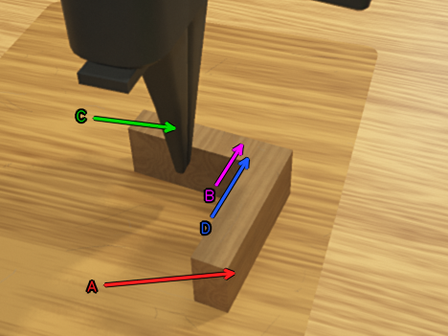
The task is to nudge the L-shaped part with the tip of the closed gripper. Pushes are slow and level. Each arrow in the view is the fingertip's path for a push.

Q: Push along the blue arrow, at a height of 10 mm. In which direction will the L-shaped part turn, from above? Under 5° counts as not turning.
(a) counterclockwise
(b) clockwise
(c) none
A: c
